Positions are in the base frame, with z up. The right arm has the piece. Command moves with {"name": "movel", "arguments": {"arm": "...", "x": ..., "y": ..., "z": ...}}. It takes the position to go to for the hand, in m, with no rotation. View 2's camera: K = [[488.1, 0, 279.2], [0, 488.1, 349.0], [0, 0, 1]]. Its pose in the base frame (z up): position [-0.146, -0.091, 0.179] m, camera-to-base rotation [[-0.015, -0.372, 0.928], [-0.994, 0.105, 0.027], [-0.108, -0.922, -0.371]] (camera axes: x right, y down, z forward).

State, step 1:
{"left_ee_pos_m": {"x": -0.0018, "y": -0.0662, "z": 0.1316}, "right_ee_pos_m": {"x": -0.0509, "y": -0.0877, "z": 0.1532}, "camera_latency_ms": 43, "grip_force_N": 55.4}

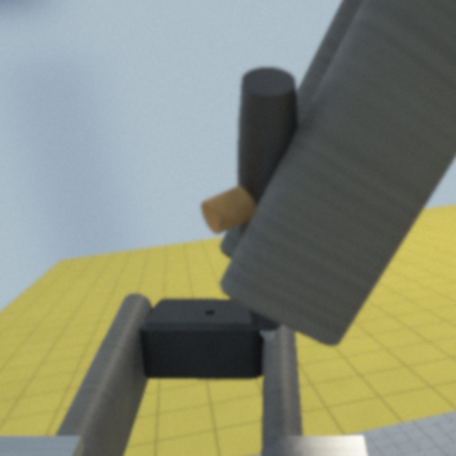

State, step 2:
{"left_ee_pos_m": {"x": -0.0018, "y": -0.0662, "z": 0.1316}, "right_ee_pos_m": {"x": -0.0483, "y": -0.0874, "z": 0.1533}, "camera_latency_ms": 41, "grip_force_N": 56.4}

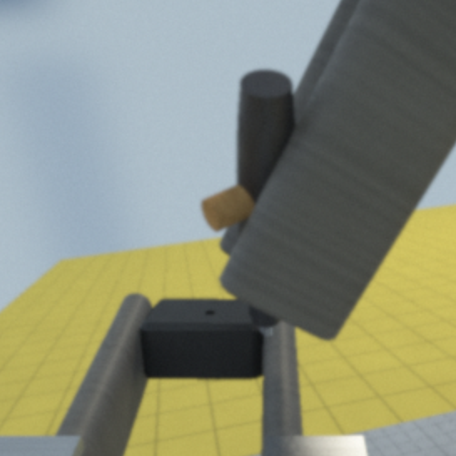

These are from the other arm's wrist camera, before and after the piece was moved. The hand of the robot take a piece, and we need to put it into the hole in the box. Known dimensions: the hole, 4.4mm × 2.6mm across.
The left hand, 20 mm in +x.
{"name": "movel", "arguments": {"arm": "left", "x": 0.0182, "y": -0.0662, "z": 0.1316}}

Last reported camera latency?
41 ms
